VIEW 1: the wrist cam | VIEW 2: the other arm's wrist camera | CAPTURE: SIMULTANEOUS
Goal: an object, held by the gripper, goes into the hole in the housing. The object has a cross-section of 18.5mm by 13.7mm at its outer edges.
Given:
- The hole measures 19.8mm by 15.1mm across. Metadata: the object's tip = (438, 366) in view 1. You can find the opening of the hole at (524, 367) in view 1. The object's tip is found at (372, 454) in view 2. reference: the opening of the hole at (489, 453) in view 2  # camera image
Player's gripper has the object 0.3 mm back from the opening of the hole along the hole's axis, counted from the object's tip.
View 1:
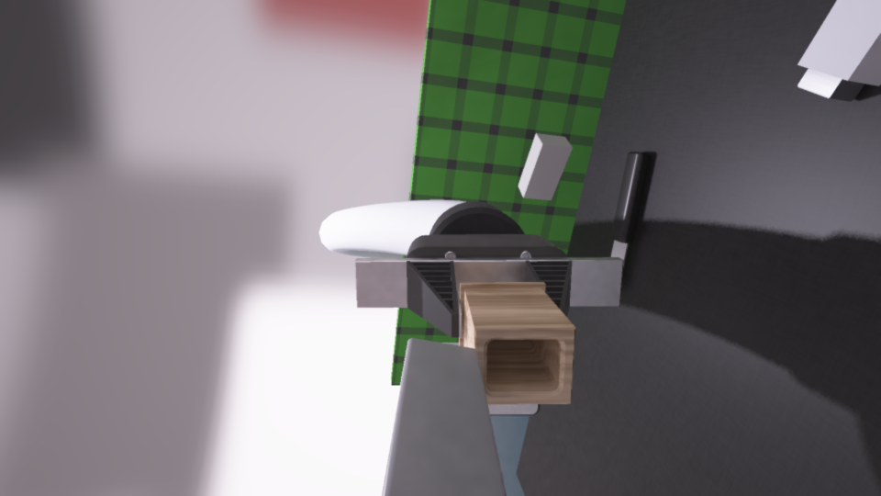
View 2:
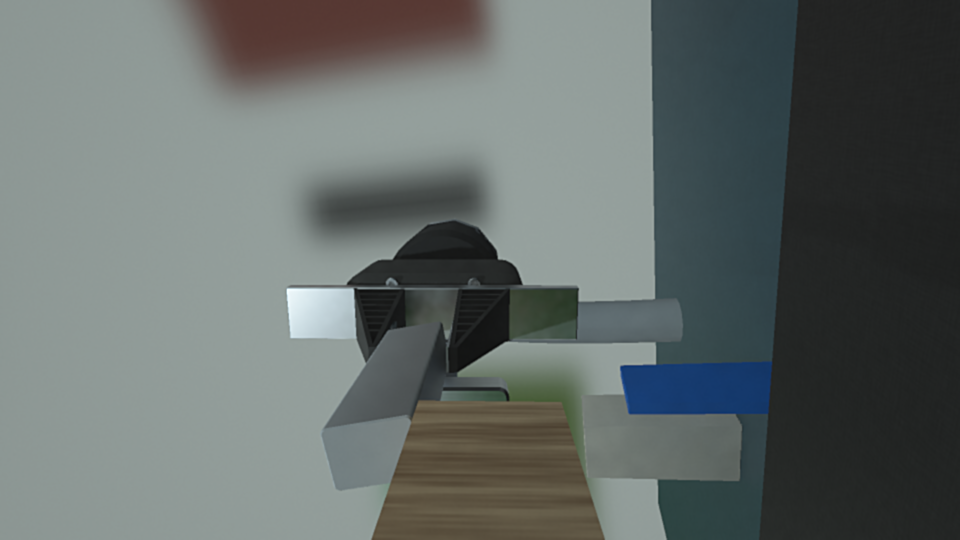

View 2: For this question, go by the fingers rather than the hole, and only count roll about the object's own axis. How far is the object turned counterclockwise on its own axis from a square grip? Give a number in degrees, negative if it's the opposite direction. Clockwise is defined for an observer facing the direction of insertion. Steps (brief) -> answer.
Across its tip, its midline runs from (326, 462) to (418, 447)
Square in the fingers, that would run from (325, 454) to (419, 455)
So it's rolled about 10° clockwise
Final answer: -10
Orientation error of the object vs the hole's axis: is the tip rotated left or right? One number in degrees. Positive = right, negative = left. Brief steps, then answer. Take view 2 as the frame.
Tip at (372, 454)
50 mm back along its center line: (412, 359)
If it were straight, that would be at (414, 359)
The difference has a component of 1.9 px left
At about 3.33 px/mm, that's 1.9 / 3.33 = 0.6 mm
Its rear end leans asin(0.6 / 50) = 1° that way, so its tip points right
Final answer: 1
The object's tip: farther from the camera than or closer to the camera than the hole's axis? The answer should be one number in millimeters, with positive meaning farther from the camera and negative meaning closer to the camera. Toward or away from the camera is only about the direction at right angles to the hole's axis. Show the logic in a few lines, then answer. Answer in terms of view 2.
Tip at (372, 454), hole at (489, 453)
Gap along the axis ≈ 0.3 mm
Pushed straight in, it lands at (372, 455)
Its miss has a component of 27.3 px farther from the camera
Scale that way ≈ 4.69 px/mm
Offset = 27.3 / 4.69 = 5.8 mm
Final answer: 5.8
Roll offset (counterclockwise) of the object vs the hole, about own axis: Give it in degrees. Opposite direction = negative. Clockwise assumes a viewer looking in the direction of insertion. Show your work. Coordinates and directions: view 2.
Across its tip, its midline runs from (326, 462) to (418, 447)
Matched to the hole, that would run from (325, 454) to (419, 455)
So it's rolled about 10° clockwise
Final answer: -10
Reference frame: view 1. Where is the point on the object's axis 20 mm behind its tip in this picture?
(438, 408)
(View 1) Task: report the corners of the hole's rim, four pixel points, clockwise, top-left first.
(487, 341), (562, 340), (559, 393), (486, 393)
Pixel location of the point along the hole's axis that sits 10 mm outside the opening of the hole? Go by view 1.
(532, 386)
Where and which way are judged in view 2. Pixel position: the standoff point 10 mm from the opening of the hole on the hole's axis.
(489, 427)
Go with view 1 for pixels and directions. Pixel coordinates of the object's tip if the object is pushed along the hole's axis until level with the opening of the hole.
(438, 365)
